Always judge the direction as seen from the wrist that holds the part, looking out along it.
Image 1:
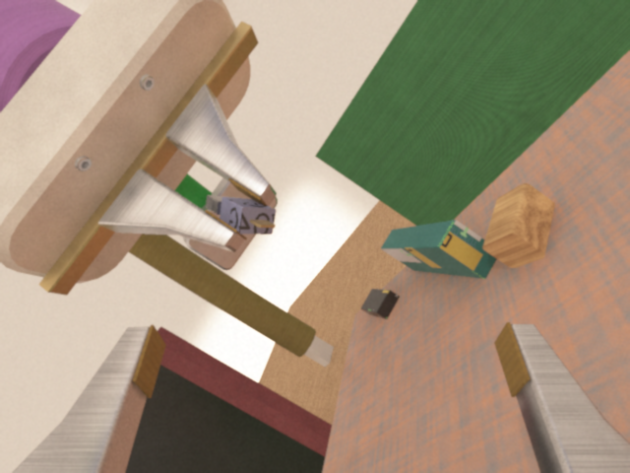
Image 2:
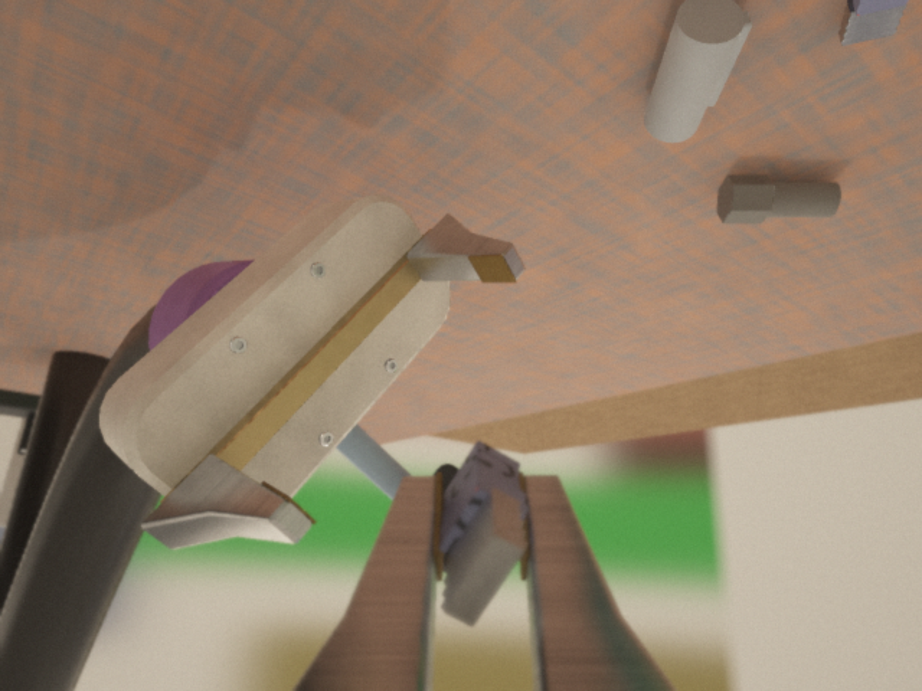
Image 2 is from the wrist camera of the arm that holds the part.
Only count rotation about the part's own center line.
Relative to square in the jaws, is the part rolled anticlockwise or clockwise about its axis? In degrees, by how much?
31° clockwise
